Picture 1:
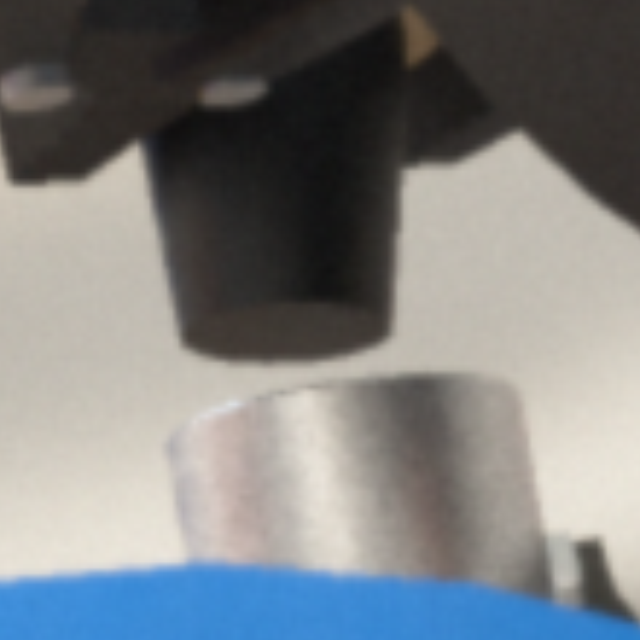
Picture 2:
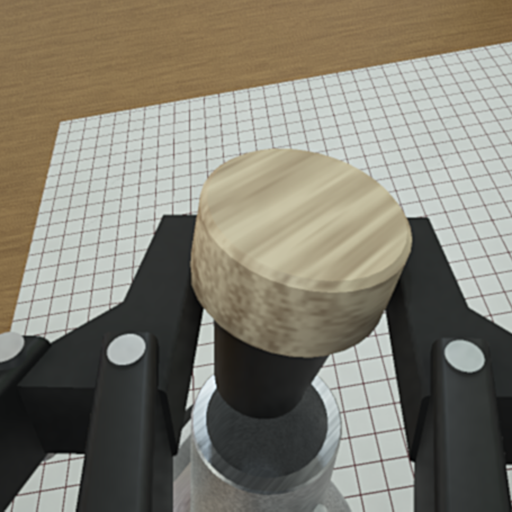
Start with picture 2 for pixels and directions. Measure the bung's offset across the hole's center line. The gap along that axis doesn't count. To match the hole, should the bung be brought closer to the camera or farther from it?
Closer
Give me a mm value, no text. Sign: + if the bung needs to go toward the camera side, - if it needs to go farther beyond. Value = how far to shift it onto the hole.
2.9
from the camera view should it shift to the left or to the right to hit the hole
to the right
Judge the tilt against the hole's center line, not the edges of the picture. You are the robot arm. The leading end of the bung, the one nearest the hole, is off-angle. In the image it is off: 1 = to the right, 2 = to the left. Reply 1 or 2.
2
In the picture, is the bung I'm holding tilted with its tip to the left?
Yes
